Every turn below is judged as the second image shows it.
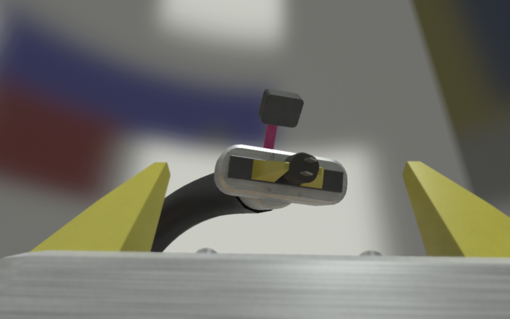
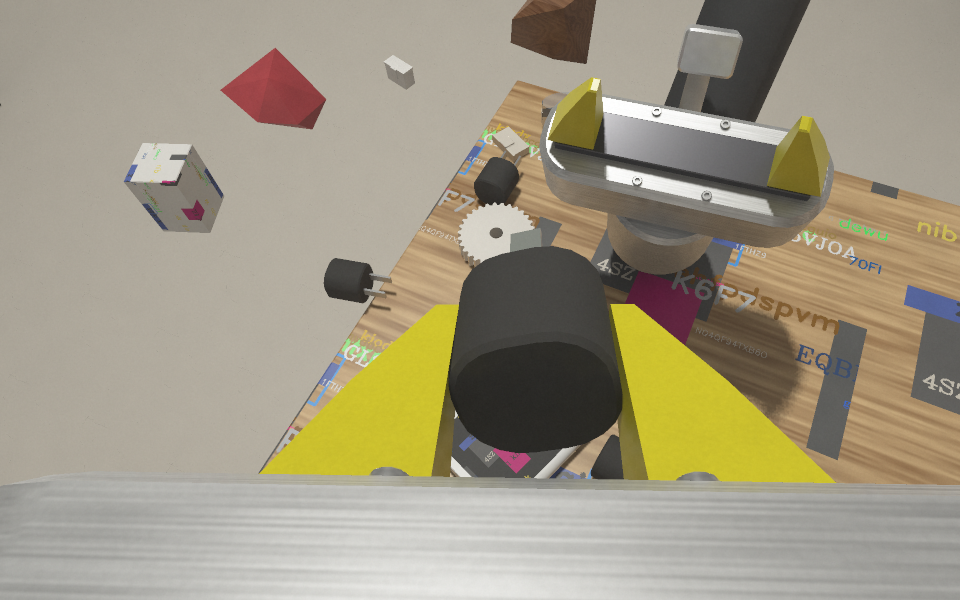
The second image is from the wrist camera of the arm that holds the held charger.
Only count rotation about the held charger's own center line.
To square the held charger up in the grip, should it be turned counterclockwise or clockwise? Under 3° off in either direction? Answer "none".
clockwise
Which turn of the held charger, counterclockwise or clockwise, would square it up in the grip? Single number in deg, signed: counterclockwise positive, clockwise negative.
-13
